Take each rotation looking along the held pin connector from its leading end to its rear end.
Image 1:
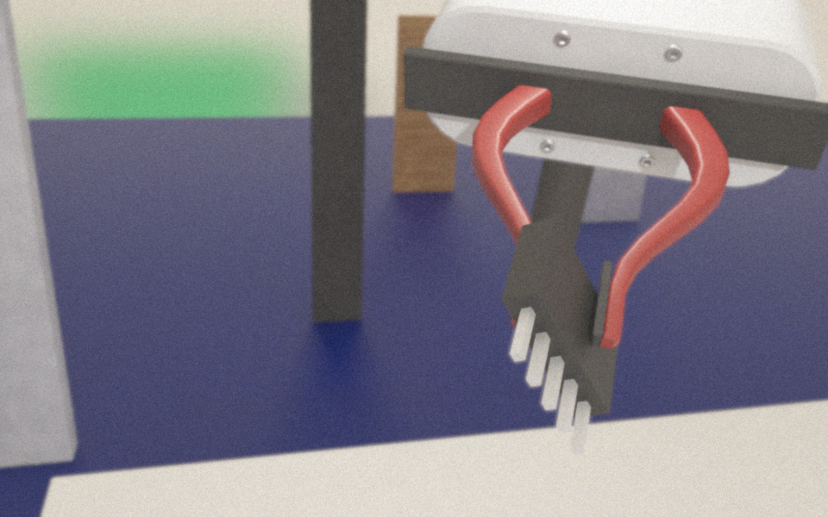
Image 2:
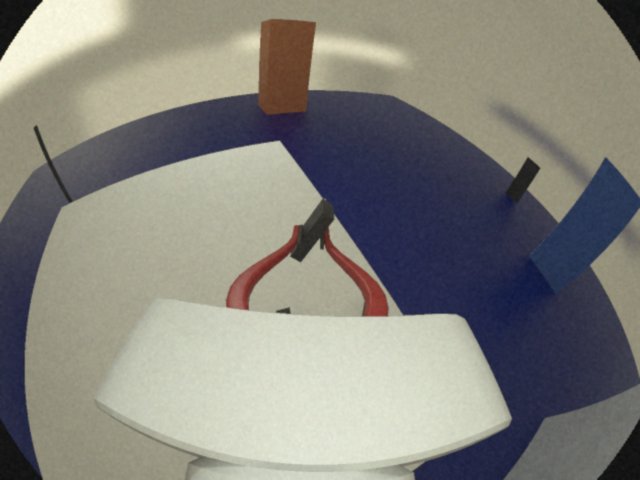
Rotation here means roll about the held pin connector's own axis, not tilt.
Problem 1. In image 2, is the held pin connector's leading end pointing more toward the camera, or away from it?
away

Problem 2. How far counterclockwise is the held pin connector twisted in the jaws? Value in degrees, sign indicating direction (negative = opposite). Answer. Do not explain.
30
